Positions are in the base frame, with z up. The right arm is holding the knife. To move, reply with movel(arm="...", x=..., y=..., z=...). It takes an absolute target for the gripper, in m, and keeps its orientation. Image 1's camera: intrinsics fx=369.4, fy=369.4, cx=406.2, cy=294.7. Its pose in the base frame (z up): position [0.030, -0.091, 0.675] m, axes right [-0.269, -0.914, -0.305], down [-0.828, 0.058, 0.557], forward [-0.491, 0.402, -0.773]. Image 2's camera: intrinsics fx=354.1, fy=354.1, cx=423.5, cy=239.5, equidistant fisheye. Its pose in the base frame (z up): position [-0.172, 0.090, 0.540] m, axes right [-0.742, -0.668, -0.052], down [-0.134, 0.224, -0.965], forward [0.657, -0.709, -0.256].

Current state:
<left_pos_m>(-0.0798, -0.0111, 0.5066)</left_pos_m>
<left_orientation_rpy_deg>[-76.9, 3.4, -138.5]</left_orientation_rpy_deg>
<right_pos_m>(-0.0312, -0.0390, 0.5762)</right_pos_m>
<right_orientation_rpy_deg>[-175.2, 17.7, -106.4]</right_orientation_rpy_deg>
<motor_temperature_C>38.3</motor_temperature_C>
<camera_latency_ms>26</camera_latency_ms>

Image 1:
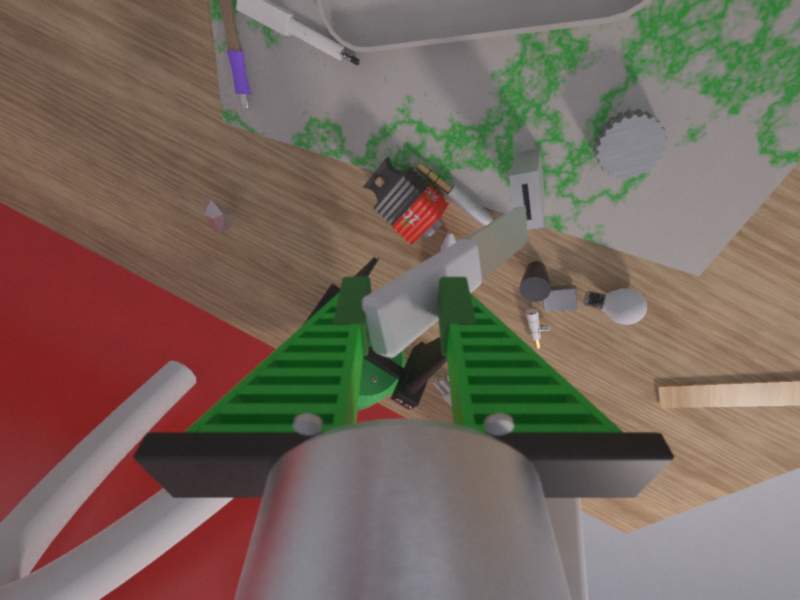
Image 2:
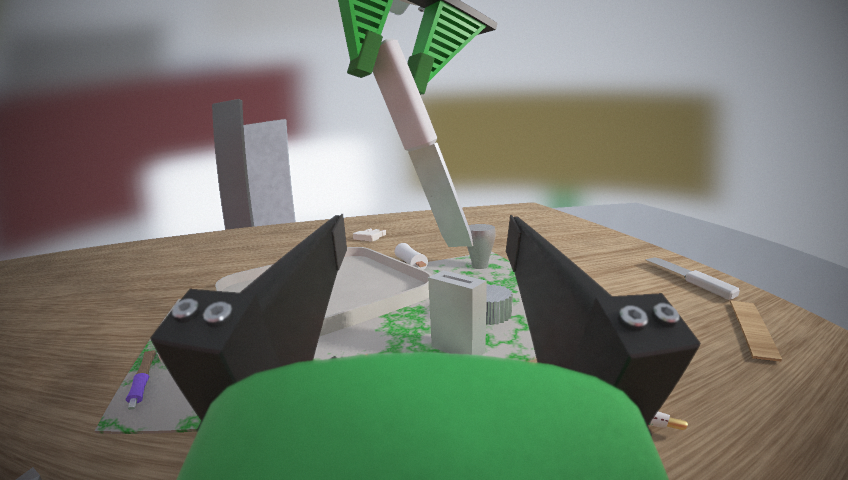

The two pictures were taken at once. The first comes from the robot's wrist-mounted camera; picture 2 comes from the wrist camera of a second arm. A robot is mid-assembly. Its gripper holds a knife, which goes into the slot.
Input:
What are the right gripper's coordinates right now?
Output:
(-0.0312, -0.0390, 0.5762)

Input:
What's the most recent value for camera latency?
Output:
26 ms

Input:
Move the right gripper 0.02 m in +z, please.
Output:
movel(arm="right", x=-0.0312, y=-0.0390, z=0.5962)
